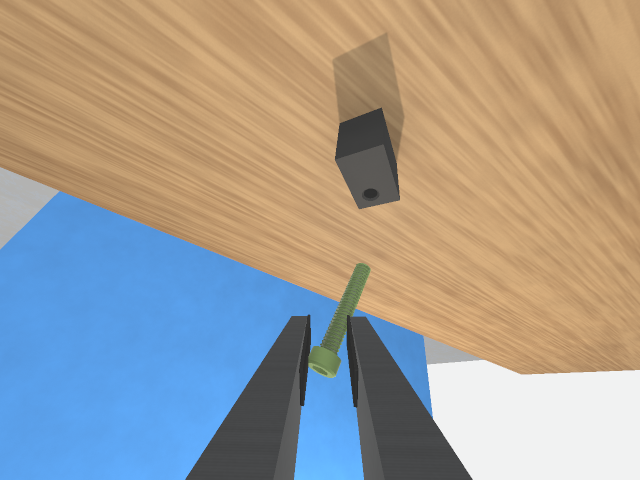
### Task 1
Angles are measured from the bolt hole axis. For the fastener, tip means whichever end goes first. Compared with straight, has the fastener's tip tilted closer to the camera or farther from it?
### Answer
Farther from the camera.

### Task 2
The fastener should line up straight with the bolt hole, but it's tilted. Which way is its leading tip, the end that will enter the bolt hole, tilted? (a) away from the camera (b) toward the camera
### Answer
a

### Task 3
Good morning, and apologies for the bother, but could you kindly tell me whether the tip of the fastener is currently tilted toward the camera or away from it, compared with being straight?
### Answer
Away

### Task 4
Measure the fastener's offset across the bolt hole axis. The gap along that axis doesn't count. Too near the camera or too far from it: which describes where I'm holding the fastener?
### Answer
Too near the camera.

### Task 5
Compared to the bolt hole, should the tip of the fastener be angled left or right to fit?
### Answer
Left.

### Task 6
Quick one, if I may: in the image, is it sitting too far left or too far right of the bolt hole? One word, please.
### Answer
left

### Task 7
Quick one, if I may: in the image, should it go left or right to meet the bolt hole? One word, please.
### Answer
right

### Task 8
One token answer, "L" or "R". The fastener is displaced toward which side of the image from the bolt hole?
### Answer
L
